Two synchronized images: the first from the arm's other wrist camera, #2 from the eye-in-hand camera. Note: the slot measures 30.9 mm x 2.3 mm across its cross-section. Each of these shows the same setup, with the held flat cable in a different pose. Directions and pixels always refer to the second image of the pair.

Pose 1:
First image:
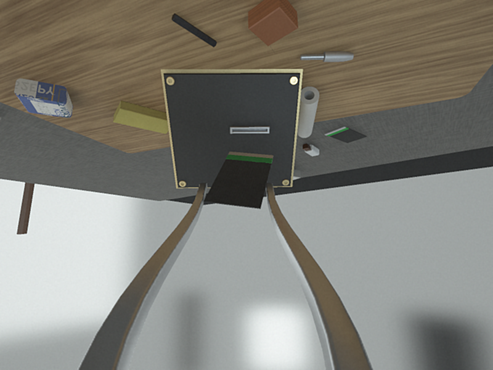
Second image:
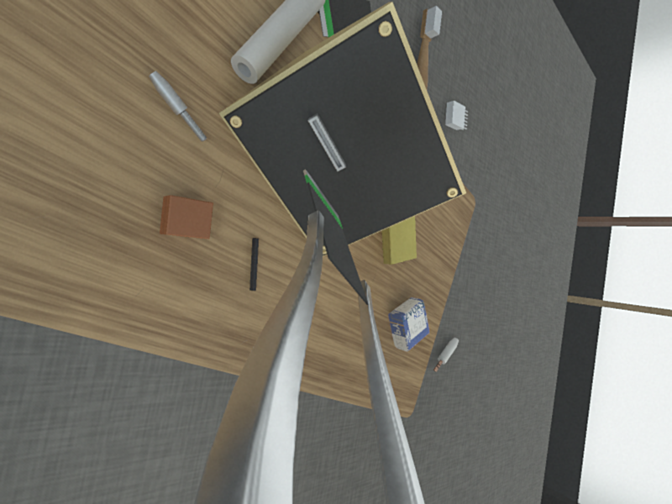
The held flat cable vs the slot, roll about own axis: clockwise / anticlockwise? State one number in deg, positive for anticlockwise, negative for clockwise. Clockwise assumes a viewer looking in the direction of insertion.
0.0
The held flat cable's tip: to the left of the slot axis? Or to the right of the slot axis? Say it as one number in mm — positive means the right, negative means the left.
1
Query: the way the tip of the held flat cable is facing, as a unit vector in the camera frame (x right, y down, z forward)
[-0.20, -0.66, 0.73]

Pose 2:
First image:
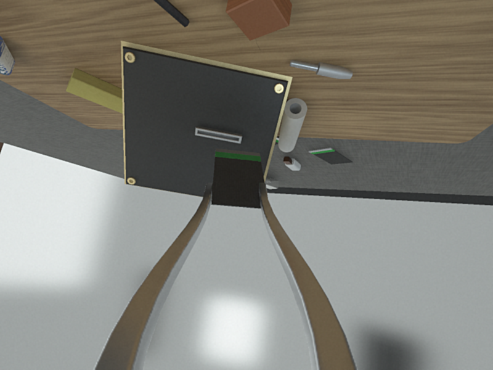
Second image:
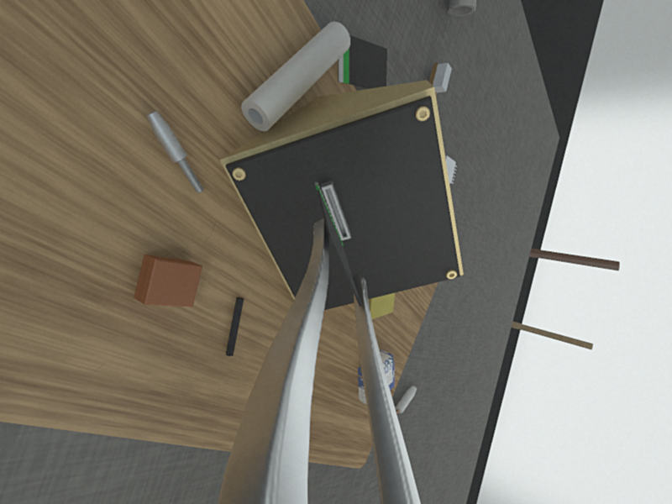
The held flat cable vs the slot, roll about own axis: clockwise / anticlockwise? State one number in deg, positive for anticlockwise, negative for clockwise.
2.6
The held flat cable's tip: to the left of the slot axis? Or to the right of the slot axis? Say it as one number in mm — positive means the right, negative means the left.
-4
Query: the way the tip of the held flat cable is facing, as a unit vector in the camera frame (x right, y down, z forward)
[-0.12, -0.47, 0.87]

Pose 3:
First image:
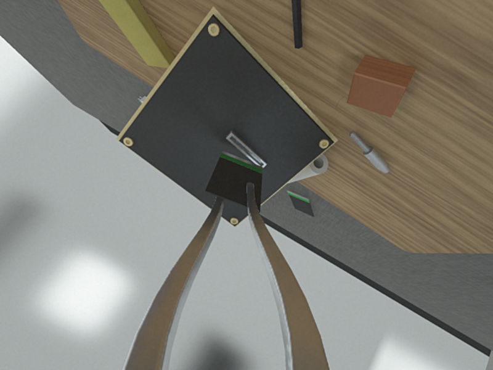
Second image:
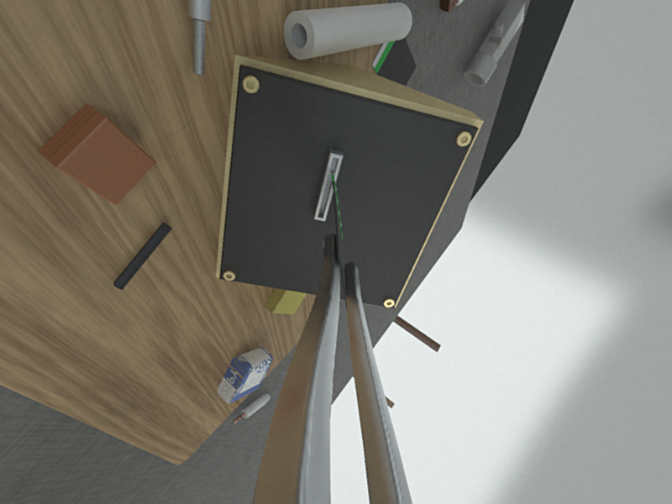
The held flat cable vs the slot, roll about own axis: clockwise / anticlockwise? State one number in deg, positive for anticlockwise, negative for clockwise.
21.6
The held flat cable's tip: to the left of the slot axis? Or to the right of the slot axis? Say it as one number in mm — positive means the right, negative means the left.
4
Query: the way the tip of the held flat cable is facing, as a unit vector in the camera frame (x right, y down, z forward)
[-0.04, -0.64, 0.77]

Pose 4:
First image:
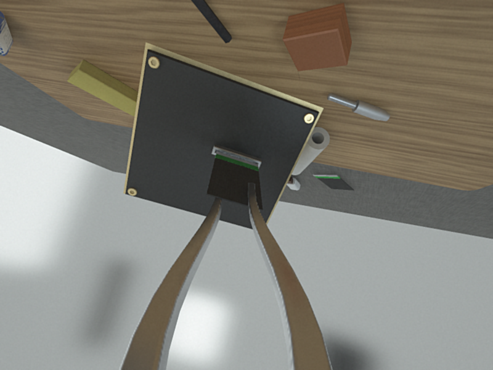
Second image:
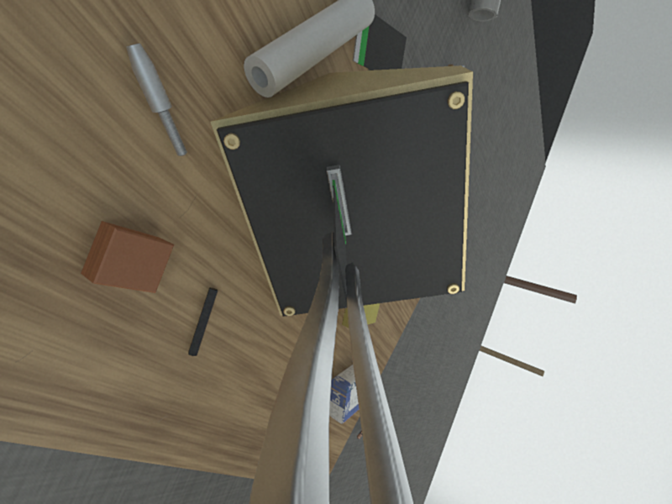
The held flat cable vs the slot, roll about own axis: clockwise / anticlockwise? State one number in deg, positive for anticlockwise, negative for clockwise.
0.0
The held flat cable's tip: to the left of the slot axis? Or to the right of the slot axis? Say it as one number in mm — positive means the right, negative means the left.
0
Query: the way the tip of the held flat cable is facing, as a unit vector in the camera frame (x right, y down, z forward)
[-0.01, -0.57, 0.82]
